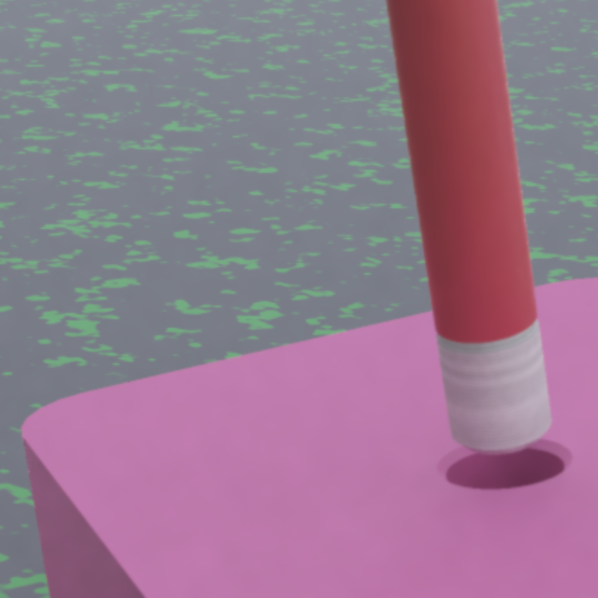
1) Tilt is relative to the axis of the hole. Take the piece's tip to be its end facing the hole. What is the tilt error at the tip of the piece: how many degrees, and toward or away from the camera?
6.1° away from the camera
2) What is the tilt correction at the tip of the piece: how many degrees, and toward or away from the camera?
6.1° toward the camera
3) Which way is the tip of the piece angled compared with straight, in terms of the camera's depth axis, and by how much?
Away from the camera, 6.1°
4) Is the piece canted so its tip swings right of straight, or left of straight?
Right
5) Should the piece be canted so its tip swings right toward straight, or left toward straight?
Left
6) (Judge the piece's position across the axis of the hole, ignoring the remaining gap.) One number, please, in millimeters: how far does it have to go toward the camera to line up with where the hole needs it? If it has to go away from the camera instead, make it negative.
-1.8 mm
